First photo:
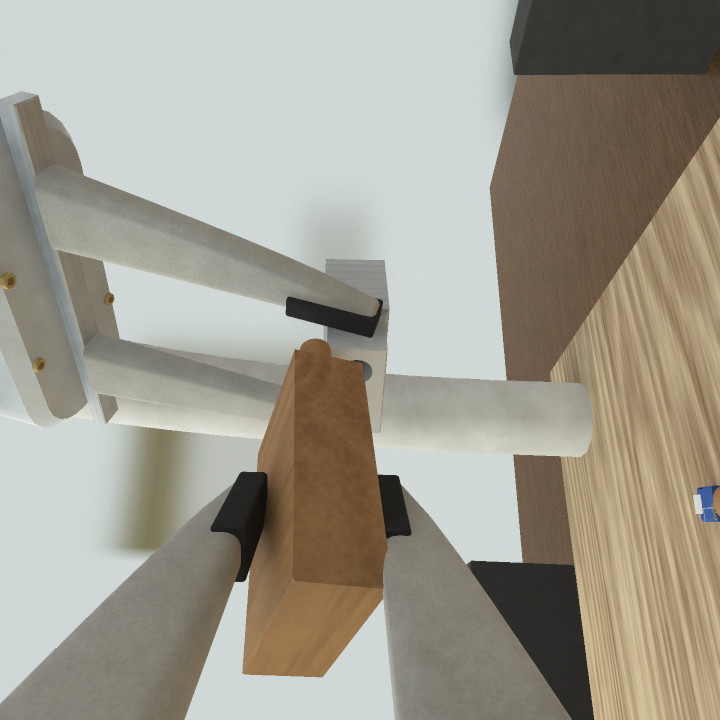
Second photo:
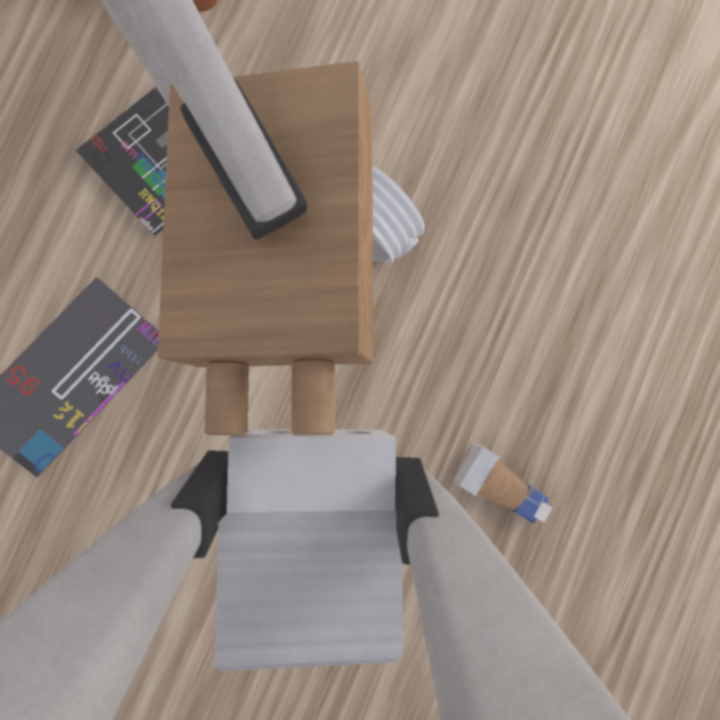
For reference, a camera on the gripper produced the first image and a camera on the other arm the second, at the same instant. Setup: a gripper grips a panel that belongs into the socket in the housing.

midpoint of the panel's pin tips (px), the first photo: [306, 372]
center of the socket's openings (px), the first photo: [355, 394]
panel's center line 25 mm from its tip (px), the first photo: [307, 437]
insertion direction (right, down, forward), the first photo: [-0.02, -0.65, 0.76]
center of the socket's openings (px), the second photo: [312, 432]
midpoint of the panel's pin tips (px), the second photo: [268, 435]
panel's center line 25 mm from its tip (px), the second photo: [271, 314]
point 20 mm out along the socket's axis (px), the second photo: [313, 346]
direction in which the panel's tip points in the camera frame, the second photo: [0.00, 0.99, -0.13]
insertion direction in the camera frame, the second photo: [-0.01, 1.00, -0.06]
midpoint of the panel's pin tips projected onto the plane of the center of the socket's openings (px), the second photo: [268, 438]
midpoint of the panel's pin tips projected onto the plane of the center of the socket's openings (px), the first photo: [306, 371]
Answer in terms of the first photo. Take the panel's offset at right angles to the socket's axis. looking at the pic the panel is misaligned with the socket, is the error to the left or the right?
to the left
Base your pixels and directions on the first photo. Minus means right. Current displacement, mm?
15 mm
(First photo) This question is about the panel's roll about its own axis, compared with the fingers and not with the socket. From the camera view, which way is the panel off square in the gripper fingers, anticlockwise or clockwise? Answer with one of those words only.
clockwise
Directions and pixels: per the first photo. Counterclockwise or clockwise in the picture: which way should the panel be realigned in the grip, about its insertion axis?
counterclockwise
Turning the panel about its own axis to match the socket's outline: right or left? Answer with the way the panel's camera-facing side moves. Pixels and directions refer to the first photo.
left
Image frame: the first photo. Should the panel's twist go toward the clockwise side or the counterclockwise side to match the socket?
counterclockwise
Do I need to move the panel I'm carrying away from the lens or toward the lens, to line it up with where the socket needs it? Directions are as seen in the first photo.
I need to move it away from the lens.
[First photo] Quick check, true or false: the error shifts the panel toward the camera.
True
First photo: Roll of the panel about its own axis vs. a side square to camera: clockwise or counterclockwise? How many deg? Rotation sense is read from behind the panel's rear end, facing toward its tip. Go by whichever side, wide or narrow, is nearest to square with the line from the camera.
17° clockwise
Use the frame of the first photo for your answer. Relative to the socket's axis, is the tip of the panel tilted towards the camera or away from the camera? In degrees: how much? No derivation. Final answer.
0°
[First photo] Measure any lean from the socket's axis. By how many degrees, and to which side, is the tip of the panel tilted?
4° to the left
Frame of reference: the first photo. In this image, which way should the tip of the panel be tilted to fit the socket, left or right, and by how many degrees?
Right, 4 degrees
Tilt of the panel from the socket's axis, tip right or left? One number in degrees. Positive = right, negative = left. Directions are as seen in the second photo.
0
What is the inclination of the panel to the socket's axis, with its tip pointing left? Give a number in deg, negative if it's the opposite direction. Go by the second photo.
0
